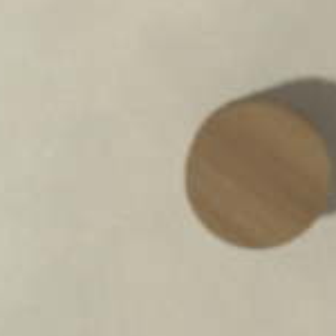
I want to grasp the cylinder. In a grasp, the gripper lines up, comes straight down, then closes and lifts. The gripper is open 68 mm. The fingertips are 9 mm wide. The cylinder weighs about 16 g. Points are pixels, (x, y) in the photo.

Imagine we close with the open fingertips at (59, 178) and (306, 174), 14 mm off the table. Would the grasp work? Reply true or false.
false
